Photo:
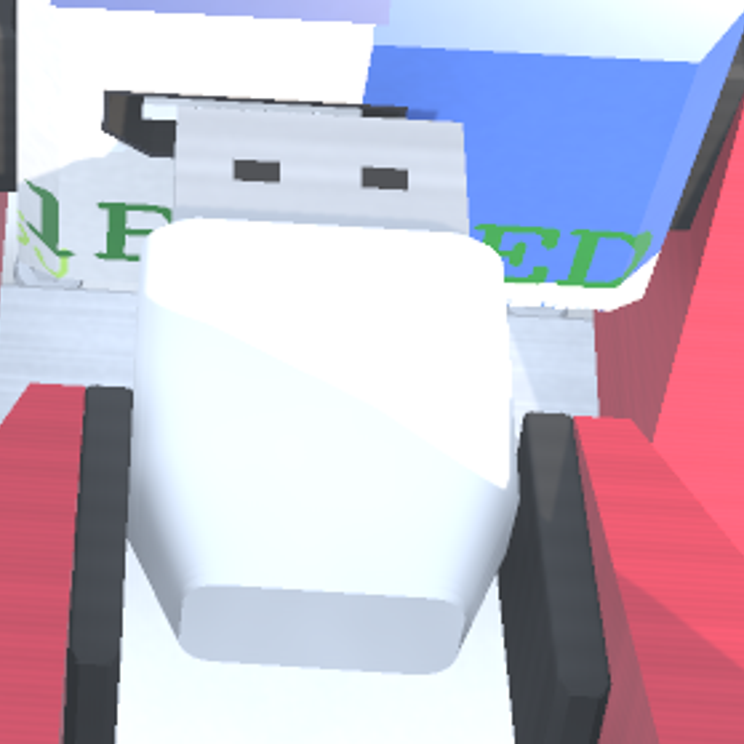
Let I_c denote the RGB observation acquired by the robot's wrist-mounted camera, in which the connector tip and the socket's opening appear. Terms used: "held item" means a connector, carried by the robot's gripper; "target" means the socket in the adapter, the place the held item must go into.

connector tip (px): (315, 141)
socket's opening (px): (251, 130)
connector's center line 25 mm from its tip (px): (319, 561)
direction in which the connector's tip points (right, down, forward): [0.07, -0.72, 0.69]
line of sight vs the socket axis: 56 degrees
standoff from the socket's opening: 2.3 mm
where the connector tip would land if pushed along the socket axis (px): (316, 103)

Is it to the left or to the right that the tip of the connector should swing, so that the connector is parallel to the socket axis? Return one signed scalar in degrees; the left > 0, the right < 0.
-1

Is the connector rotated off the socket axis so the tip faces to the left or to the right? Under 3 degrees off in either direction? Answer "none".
none

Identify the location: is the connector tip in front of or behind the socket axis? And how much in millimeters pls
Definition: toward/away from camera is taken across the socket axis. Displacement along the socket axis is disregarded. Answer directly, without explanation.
in front, 2.5 mm

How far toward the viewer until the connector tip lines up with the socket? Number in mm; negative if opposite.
-2.5

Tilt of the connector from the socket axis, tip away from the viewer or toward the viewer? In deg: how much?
away, 9 degrees

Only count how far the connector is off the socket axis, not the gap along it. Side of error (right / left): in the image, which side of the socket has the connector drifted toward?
Right
